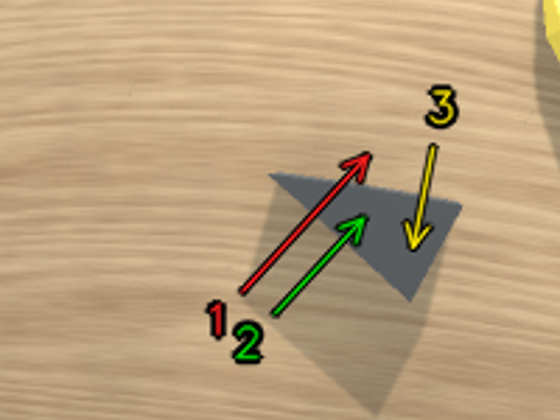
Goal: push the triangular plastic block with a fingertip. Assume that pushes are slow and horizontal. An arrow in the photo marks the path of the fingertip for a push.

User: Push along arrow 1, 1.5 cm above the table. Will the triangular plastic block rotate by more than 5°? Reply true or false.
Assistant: true
